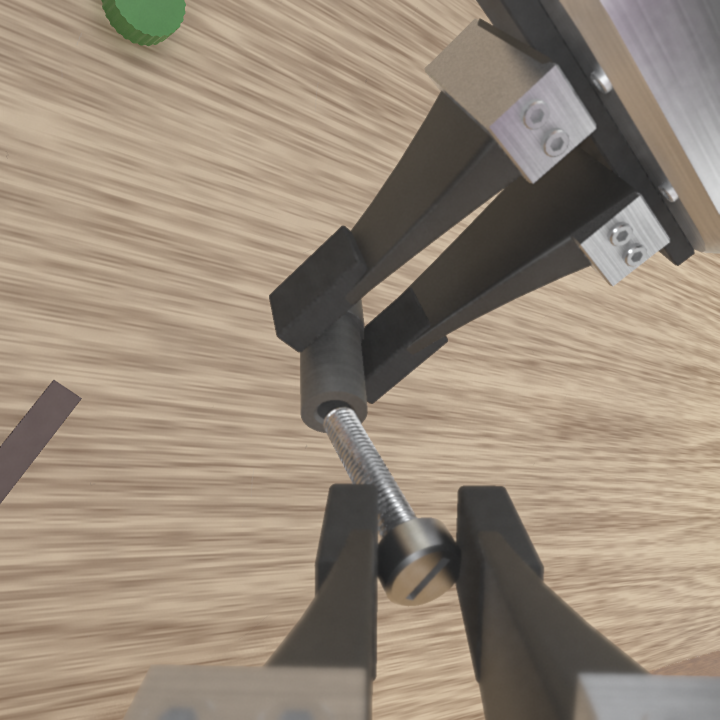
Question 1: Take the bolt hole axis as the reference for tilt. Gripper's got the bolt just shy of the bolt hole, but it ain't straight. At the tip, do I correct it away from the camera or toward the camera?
Toward

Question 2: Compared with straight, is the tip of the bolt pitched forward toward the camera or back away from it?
The tip is pitched back away from the camera.

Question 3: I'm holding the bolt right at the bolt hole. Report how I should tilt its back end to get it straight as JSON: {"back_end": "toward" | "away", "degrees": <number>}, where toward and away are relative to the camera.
{"back_end": "away", "degrees": 11.9}

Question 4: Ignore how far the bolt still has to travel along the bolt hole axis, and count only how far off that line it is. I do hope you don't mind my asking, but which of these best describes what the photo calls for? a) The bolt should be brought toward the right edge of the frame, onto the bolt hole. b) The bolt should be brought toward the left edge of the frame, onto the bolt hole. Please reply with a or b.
b

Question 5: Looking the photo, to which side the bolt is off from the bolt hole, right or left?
Right

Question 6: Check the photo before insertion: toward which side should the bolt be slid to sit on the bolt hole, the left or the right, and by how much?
The left, 1.1 mm

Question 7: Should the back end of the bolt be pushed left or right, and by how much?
Left, 17.1°

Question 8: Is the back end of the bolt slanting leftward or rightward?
It slants rightward.

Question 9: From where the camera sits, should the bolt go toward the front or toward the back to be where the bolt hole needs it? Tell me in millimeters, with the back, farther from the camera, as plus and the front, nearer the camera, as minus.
+10.1 mm
